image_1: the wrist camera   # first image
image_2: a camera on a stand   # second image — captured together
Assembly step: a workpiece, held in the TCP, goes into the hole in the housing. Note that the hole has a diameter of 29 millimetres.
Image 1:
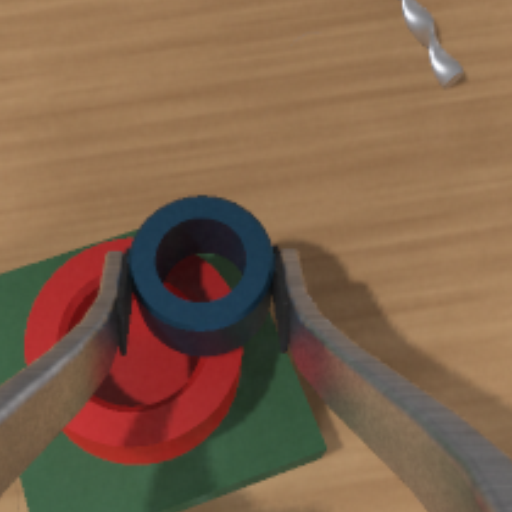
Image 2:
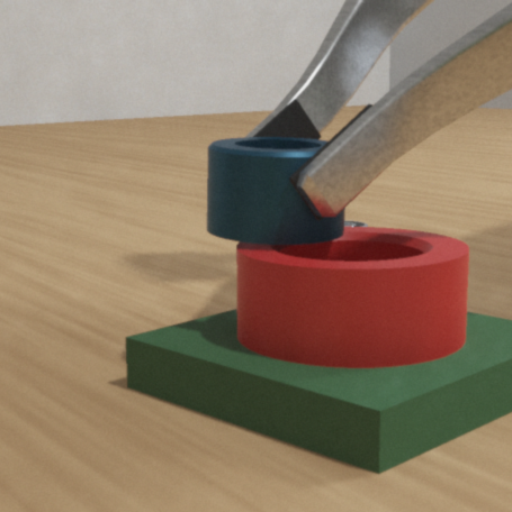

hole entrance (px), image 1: (133, 336)
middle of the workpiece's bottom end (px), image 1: (204, 291)
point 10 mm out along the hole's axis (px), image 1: (129, 320)
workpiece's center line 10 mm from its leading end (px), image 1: (202, 274)
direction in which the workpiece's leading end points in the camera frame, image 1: [0.05, 0.42, 0.90]
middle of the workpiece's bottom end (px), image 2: (274, 230)
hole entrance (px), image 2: (350, 245)
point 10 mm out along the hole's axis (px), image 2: (351, 195)
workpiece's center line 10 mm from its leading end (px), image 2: (276, 183)
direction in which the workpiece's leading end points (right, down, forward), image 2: [-0.02, 0.96, 0.26]
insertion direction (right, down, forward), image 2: [0.02, 0.97, 0.24]
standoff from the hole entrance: 2 mm
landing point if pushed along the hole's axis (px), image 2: (274, 238)
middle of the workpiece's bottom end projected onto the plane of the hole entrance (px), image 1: (204, 294)

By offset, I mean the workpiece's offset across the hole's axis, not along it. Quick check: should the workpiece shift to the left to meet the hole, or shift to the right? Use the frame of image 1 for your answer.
It should shift to the left.

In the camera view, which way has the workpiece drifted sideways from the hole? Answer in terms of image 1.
To the right

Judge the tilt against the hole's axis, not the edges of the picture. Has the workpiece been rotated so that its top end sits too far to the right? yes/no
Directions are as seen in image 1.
no

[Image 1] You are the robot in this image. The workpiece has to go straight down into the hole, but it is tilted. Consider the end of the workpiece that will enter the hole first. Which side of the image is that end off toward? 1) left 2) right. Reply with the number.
2

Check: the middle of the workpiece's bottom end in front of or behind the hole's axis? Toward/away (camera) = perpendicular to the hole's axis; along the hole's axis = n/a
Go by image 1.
behind
